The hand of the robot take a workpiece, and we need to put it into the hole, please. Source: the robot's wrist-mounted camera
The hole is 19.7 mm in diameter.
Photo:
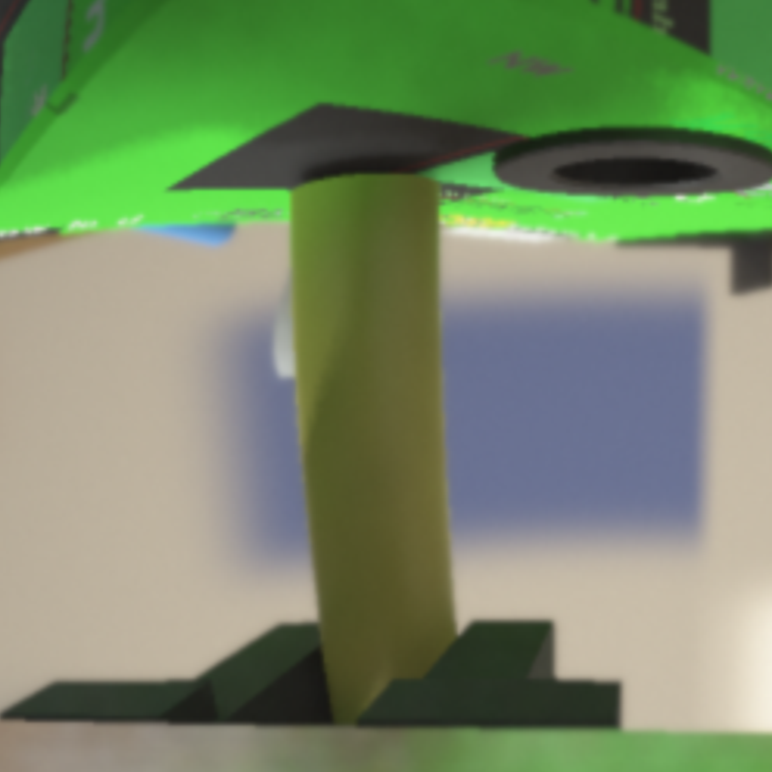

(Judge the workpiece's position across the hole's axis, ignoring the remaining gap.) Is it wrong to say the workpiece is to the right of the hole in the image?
Yes
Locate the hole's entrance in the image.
[635, 175]
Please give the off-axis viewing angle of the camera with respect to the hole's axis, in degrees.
79°
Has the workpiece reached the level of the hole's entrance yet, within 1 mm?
yes
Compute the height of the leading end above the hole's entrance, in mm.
0 mm
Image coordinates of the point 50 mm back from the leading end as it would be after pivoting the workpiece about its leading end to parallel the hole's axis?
[385, 581]
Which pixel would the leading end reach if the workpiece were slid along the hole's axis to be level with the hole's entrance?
[364, 187]
